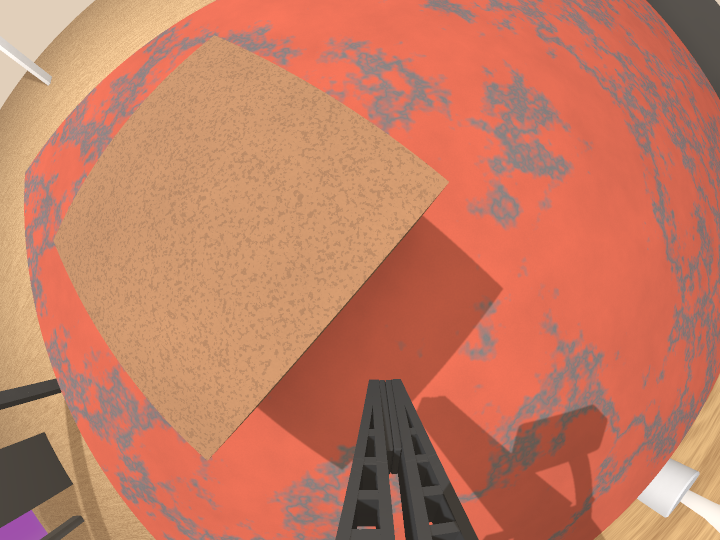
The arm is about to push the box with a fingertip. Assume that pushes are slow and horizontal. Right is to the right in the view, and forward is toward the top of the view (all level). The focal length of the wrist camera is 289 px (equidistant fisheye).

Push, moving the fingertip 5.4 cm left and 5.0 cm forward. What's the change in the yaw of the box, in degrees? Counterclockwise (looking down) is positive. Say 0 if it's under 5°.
0
